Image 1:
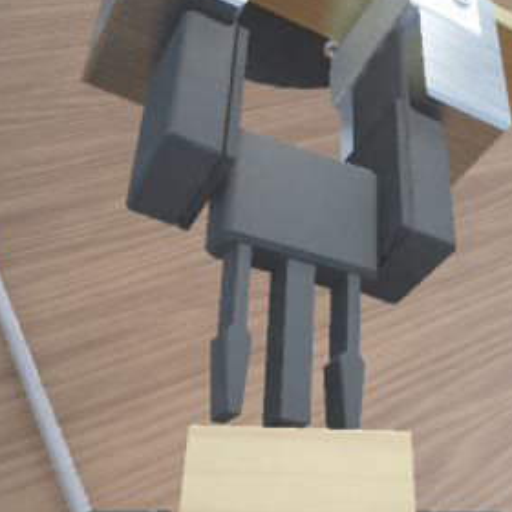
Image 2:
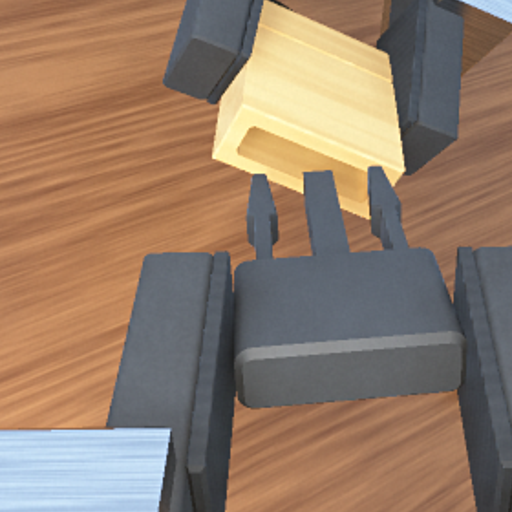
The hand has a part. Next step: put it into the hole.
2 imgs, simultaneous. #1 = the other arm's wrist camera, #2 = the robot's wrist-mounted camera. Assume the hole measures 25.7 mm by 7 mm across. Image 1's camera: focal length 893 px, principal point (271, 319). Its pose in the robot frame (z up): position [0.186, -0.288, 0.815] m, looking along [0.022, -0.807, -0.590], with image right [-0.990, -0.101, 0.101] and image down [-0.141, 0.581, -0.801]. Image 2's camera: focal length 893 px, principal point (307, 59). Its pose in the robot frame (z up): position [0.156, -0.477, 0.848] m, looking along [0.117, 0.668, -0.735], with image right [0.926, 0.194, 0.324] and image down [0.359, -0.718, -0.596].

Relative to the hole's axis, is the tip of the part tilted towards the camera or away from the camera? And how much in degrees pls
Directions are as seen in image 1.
away, 12 degrees

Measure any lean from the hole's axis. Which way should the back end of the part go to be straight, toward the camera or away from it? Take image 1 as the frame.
Away from the camera, by 12°.

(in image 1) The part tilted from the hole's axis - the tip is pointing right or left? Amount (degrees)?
0 degrees

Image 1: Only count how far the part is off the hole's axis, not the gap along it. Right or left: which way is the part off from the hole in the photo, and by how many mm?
Left, 2 mm

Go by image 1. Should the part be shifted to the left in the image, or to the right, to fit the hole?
It should be shifted to the right.

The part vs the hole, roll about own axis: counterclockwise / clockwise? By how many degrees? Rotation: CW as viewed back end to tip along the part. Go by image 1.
counterclockwise, 28 degrees
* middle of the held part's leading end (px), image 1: (285, 429)
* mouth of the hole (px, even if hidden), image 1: (299, 448)
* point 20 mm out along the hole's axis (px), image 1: (302, 337)
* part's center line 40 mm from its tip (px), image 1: (295, 202)
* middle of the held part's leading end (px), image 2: (317, 185)
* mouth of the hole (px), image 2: (308, 165)
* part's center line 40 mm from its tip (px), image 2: (345, 332)
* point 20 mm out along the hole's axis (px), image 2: (308, 244)
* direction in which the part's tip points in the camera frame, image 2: [-0.08, -0.35, 0.93]
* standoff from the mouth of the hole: 0.4 cm
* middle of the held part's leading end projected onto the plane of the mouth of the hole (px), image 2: (317, 173)
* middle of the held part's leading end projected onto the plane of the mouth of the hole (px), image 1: (284, 450)
